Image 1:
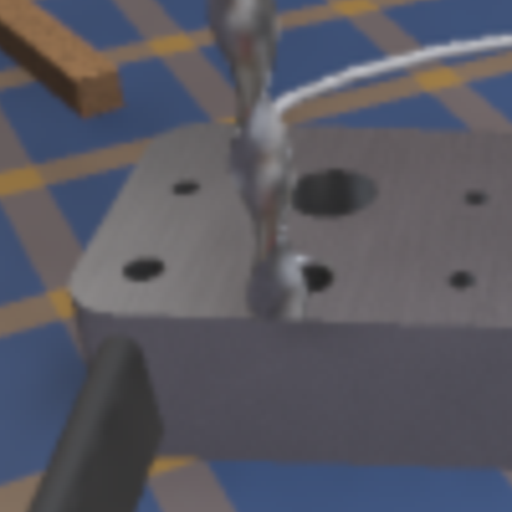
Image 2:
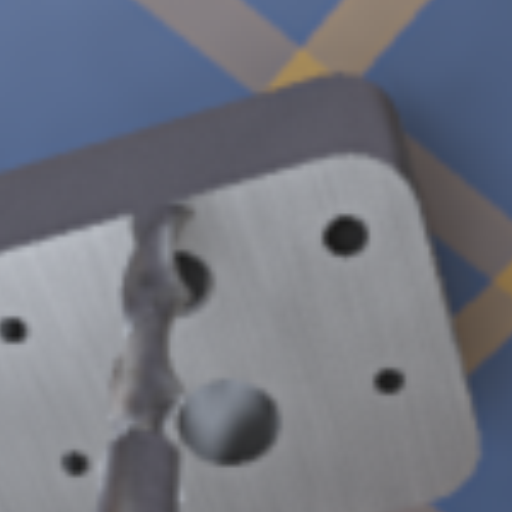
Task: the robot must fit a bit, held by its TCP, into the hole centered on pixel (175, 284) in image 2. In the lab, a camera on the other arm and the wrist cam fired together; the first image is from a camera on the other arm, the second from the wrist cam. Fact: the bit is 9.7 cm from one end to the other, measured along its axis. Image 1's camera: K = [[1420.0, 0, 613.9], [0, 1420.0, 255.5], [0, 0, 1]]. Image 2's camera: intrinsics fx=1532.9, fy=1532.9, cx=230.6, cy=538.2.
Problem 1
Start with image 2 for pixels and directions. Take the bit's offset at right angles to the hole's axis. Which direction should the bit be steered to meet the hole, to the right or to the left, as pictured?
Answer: It should be steered to the right.
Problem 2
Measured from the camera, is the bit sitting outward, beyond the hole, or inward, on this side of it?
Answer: Inward
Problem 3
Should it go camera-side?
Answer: No.
